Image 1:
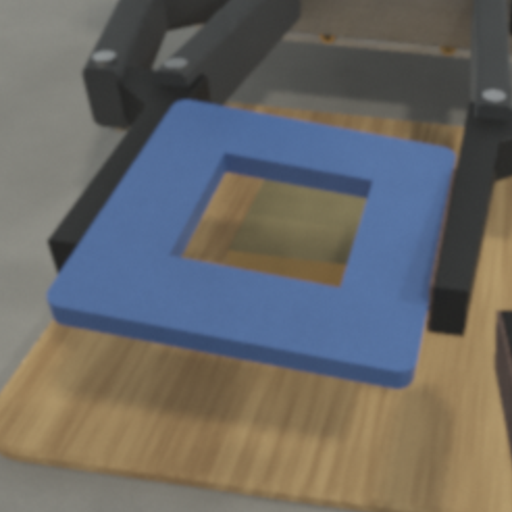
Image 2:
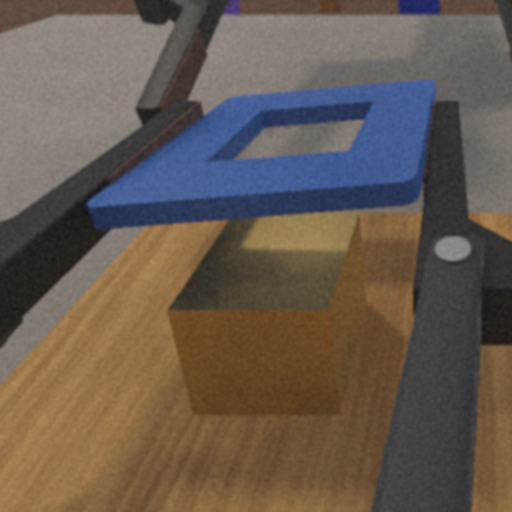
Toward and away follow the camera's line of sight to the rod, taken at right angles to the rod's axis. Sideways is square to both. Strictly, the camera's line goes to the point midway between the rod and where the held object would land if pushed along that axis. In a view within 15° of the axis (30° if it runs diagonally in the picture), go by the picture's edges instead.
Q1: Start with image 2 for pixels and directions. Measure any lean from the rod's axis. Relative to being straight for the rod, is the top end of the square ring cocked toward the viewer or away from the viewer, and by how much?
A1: Away from the viewer, 6°

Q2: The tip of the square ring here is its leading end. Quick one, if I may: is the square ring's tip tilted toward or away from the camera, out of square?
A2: Toward

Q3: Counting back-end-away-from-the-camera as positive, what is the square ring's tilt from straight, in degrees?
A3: 6 degrees

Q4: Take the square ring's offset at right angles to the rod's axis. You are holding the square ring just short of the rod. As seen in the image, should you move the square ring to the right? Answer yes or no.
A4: No

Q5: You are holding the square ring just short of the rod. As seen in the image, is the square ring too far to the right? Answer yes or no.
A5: Yes

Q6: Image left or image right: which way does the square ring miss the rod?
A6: Image right

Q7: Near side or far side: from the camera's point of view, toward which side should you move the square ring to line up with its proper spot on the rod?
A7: Near side

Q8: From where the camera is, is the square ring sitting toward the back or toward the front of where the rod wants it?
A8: back

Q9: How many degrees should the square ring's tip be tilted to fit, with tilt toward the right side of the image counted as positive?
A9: -3°
